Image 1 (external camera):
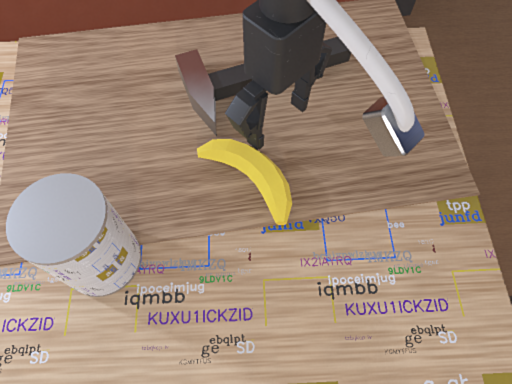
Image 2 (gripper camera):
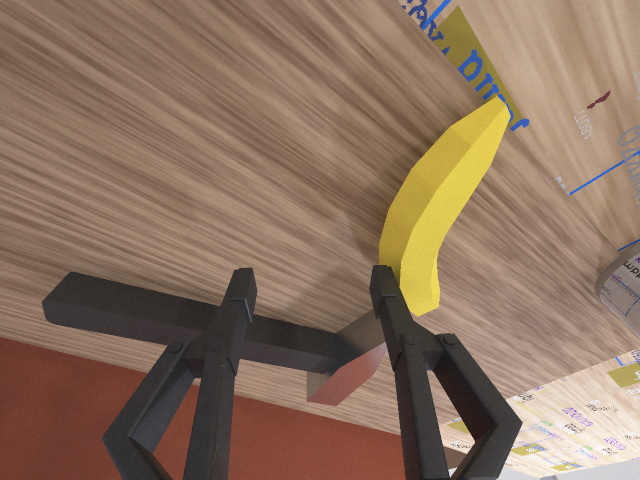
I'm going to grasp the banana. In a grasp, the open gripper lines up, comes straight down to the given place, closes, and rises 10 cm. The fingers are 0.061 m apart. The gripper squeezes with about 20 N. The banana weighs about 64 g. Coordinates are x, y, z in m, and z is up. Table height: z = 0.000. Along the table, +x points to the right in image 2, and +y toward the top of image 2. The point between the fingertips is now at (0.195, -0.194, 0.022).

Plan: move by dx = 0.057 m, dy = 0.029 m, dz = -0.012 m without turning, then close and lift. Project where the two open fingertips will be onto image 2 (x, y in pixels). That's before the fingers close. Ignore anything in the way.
(364, 220) and (484, 218)

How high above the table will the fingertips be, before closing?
0.010 m

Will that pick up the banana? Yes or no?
Yes
